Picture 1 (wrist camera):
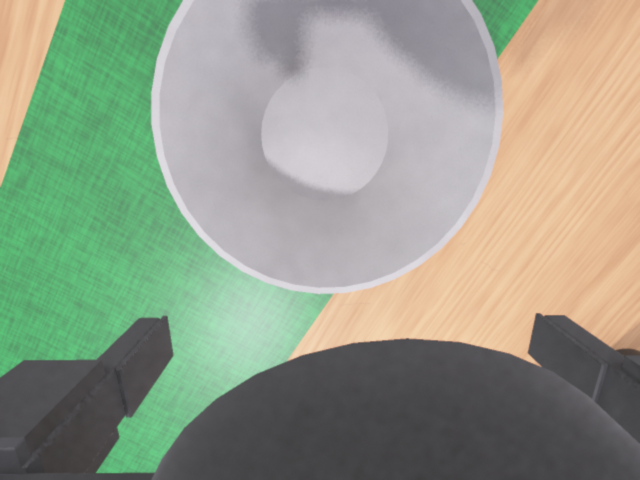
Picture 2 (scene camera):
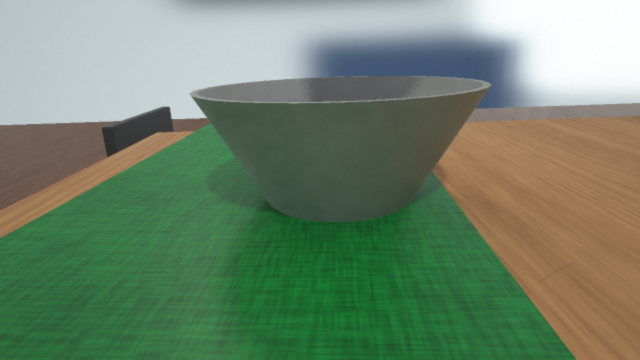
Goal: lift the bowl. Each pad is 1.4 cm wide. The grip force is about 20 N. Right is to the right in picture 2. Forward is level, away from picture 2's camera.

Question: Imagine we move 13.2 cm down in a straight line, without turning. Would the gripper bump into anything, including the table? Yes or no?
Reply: Yes
